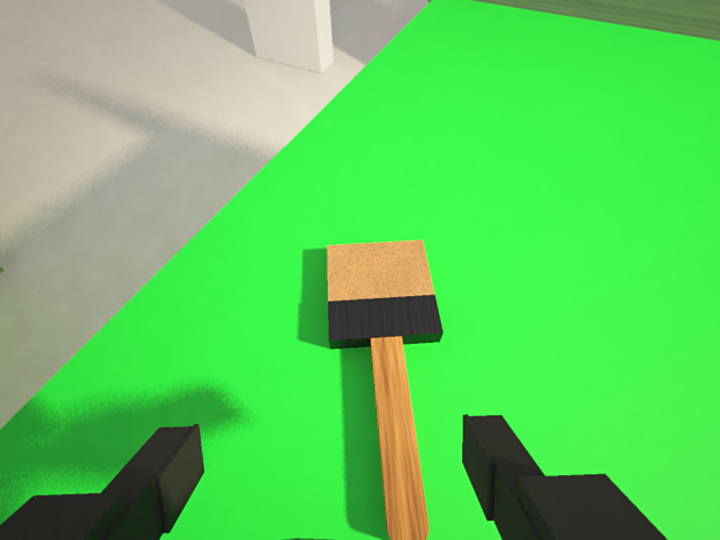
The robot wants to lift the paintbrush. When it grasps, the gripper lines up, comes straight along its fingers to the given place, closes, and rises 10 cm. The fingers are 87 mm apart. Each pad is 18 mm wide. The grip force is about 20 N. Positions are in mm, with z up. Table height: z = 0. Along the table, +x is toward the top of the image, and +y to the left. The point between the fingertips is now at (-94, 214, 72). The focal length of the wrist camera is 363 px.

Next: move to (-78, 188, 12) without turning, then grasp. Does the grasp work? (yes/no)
yes

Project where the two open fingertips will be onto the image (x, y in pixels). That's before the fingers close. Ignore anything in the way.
(307, 434) and (483, 427)

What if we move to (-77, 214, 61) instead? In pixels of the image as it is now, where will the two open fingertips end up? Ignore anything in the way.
(224, 404) and (448, 396)

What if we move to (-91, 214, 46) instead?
(227, 452) and (446, 444)

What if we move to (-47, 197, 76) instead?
(270, 317) and (488, 309)

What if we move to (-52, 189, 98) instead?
(278, 298) and (532, 289)
